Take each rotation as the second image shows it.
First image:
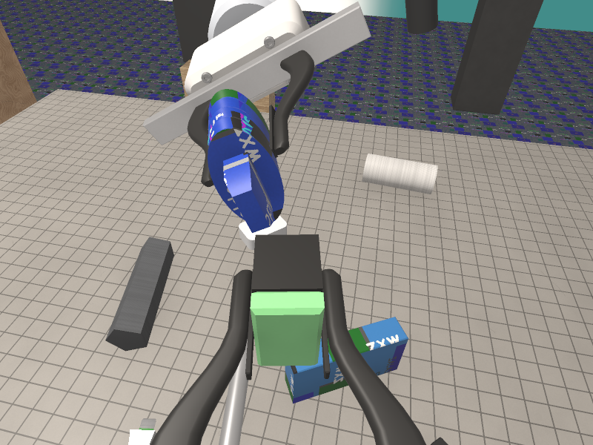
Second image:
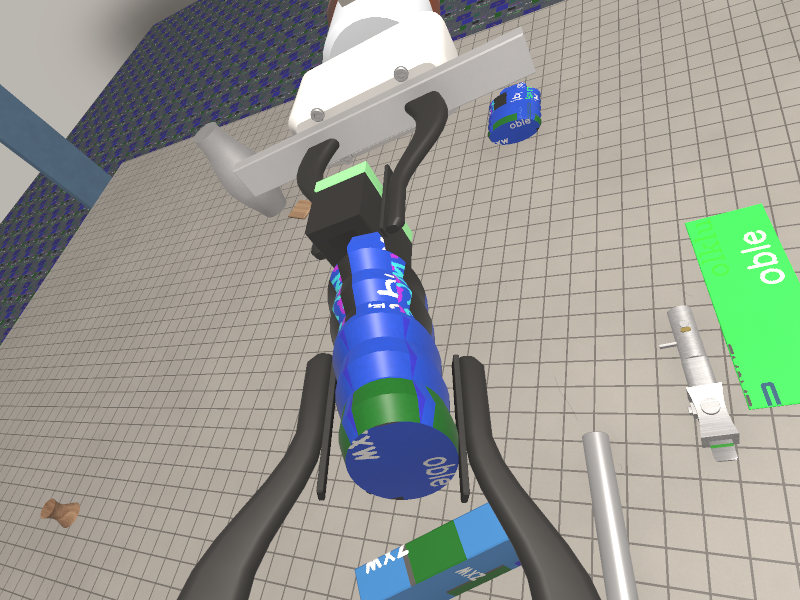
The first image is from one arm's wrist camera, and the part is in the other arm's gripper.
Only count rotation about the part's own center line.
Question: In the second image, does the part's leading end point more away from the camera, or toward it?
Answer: away

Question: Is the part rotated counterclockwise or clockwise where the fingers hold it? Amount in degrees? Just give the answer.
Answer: counterclockwise, 10 degrees
